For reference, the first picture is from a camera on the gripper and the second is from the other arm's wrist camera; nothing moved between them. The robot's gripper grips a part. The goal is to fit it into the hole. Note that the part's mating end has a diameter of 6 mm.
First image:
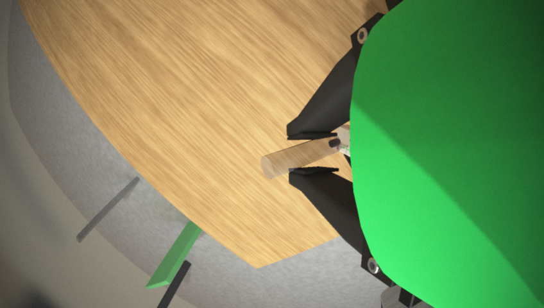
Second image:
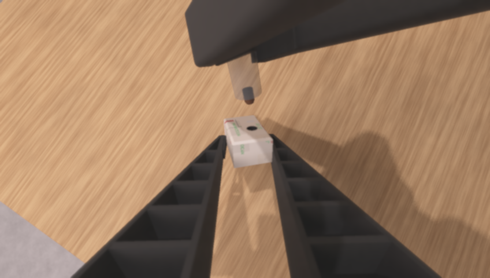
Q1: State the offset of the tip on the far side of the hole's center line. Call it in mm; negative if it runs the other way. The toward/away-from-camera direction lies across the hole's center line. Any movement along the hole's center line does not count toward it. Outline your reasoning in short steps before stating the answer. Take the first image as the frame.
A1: The first image: tip at (338, 141), hole at (352, 140)
The second image: tip at (250, 102), hole at (252, 128)
Let g be the gap along the axis, d the offset away from the first image's camera, and s the offset downward in the first image
s ≈ -0.1 mm
In the first image it looks 11.3 mm out along the axis: 0.66 g + 0.75 d = 11.3
In the second image it looks 14.5 mm out along the axis: 0.9 g + 0.35 d - 0.25 s = 14.5
Solving: g = 15.5 mm, d = 1.4 mm
Answer: 1.4
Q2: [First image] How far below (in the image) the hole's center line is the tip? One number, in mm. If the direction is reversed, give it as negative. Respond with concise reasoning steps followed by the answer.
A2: Tip at (338, 141), hole at (352, 140)
Gap along the axis ≈ 15.4 mm
Pushed straight in, it lands at (351, 140)
Its miss has a component of 0.1 px up in the image
Scale that way ≈ 1.21 px/mm
Offset = 0.1 / 1.21 = 0.1 mm
Answer: -0.1
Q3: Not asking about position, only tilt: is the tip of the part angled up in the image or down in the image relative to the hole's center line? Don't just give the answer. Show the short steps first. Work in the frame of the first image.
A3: Tip at (338, 141)
50 mm back along its center line: (288, 159)
If it were straight, that would be at (284, 145)
The difference has a component of 15.2 px down in the image
At about 1.52 px/mm, that's 15.2 / 1.52 = 10.0 mm
Its rear end leans asin(10.0 / 50) = 12° that way, so its tip points up in the image
Answer: up
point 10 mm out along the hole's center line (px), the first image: (344, 140)
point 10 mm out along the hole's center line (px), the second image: (251, 112)
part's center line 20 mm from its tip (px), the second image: (243, 67)
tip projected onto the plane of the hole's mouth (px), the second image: (250, 127)
